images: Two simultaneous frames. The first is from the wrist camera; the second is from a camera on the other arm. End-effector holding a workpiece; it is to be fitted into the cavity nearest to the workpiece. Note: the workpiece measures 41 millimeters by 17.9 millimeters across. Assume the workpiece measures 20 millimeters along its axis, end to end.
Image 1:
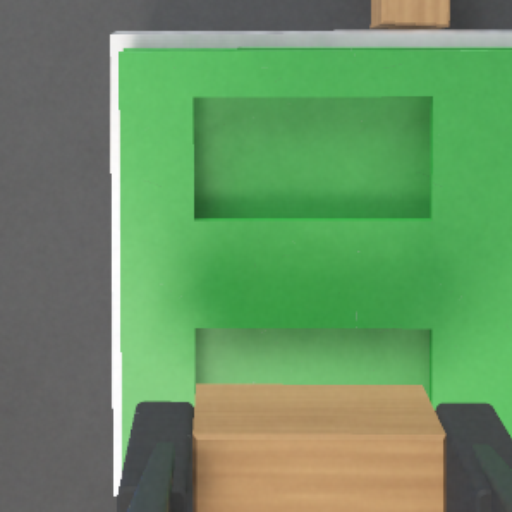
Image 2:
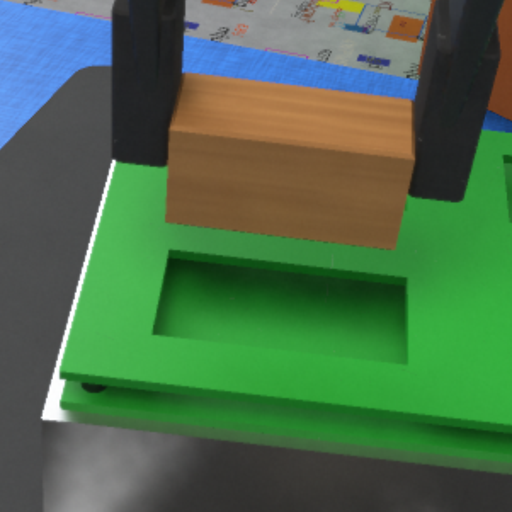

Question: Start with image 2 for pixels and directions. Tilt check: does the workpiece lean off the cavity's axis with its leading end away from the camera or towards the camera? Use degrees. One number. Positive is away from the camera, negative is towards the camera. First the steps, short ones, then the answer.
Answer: Leading end at (282, 208)
20 mm back along its center line: (295, 113)
If it were straight, that would be at (295, 114)
The difference has a component of 0.4 px away from the camera
At about 3.27 px/mm, that's 0.4 / 3.27 = 0.1 mm
Its back end leans asin(0.1 / 20) = 0° that way
So: 0
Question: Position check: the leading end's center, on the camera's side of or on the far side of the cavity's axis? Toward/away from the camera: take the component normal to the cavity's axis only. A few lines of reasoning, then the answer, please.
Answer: Image 2: leading end at (282, 208), cavity at (284, 305)
Image 1: leading end at (308, 431), cavity at (313, 389)
Let g be the gap along the axis, d the offset away from image 2's camera, and s the offset to the right in image 2
s ≈ -2.7 mm
In image 2 it looks 17.3 mm out along the axis: 0.75 g + 0.66 d = 17.3
In image 1 it looks 6.8 mm out along the axis: 0.41 g - 0.89 d + 0.19 s = 6.8
Solving: g = 21.6 mm, d = 1.7 mm
So: far side
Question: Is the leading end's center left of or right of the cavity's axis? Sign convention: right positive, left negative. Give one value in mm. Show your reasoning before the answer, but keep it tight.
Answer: Leading end at (282, 208), cavity at (284, 305)
Gap along the axis ≈ 21.7 mm
Pushed straight in, it lands at (271, 297)
Its miss has a component of 13.7 px left
Scale that way ≈ 5.14 px/mm
Offset = 13.7 / 5.14 = 2.7 mm
So: -2.7
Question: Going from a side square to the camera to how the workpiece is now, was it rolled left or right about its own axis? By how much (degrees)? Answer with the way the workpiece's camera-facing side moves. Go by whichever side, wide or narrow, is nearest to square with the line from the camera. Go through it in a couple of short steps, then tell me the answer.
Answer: Across its leading end, its midline runs from (174, 195) to (391, 221)
Square to the camera, that would run from (175, 194) to (391, 222)
So it's rolled about 1° right
So: right, 1°
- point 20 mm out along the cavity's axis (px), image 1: (322, 436)
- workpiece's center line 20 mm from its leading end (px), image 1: (319, 489)
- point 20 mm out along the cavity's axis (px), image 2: (295, 223)
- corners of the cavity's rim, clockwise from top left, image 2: (168, 249), (407, 277), (408, 365), (151, 334)
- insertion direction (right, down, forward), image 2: [-0.08, 0.68, 0.73]
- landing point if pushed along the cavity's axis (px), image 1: (300, 381)
